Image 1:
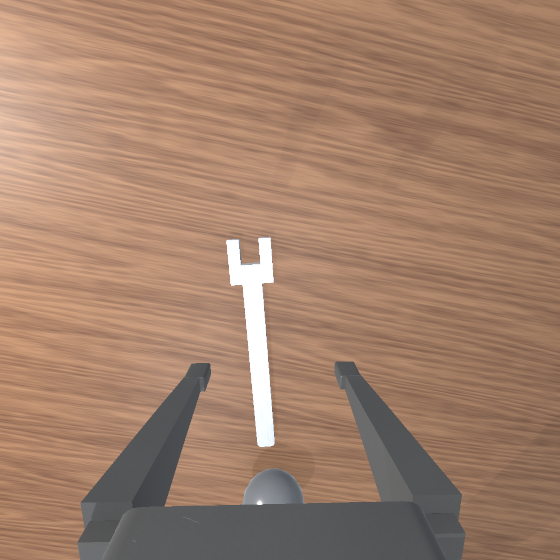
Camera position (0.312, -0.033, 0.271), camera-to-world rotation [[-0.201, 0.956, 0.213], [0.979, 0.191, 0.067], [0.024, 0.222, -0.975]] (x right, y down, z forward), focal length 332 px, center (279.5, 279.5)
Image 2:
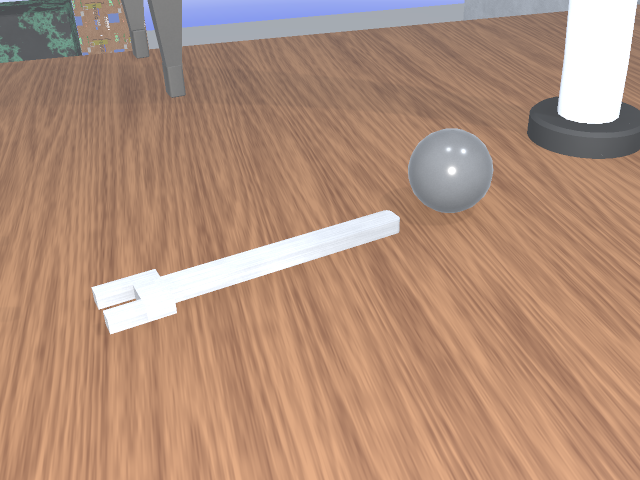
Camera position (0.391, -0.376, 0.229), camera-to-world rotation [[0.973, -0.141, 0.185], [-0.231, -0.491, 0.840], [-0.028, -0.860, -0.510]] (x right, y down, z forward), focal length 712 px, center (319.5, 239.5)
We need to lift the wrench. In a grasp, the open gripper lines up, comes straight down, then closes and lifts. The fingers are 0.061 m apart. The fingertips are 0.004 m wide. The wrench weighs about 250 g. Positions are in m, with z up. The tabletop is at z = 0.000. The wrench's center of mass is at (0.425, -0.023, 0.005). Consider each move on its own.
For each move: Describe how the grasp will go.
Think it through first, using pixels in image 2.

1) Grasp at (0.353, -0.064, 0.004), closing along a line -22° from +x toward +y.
Open fingertips: (67, 323) and (179, 332)
Their height above the table: 0.004 m
Way in: clear.
The fingers overlap it by 0.005 m from their tips.
They only catch its edge, so the first finger pushes it aside.
Answer: A finger catches its edge, and pushes it aside.

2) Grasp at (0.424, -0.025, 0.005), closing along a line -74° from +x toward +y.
Open fingertips: (226, 244) and (269, 292)
Their height above the table: 0.005 m
Way in: clear.
The fingers overlap it by 0.005 m from their tips.
Width at the pads: 0.015 m
Once gripped, the pads press on it head-on.
Weight: about 250 g
Center of mass: (247, 265), 0.001 m horizontally from the middle of where it's gripped
The pads can hold that.
Answer: It's held firmly, and lifts cleanly.

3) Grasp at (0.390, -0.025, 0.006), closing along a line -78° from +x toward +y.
Open fingertips: (174, 249) and (203, 302)
Their height above the table: 0.006 m
Way in: clear.
The fingers overlap it by 0.003 m from their tips.
Width at the pads: 0.015 m
Once gripped, the pads press on it head-on.
Weight: about 250 g
Center of mass: (247, 265), 0.034 m horizontally from the middle of where it's gripped
The pads can hold that.
Answer: It's held firmly, and lifts cleanly.

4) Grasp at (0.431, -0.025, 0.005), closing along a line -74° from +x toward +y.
Open fingertips: (238, 242) and (283, 289)
Their height above the table: 0.005 m
Way in: clear.
The fingers overlap it by 0.004 m from their tips.
Width at the pads: 0.015 m
Once gripped, the pads press on it head-on.
Weight: about 250 g
Center of mass: (247, 265), 0.006 m horizontally from the middle of where it's gripped
The pads can hold that.
Answer: It's held firmly, and lifts cleanly.

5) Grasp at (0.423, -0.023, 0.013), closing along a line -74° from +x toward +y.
Open fingertips: (223, 231) and (267, 278)
Their height above the table: 0.013 m
Way in: clear.
Between the pads: nothing. They close 0.004 m short of it.
Answer: The fingers miss it, and close on air.

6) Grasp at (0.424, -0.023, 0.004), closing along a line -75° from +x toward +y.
Open fingertips: (226, 243) and (268, 292)
Their height above the table: 0.004 m
Way in: clear.
The fingers overlap it by 0.005 m from their tips.
Width at the pads: 0.015 m
Once gripped, the pads press on it head-on.
Weight: about 250 g
Center of mass: (247, 265), 0.001 m horizontally from the middle of where it's gripped
The pads can hold that.
Answer: It's held firmly, and lifts cleanly.
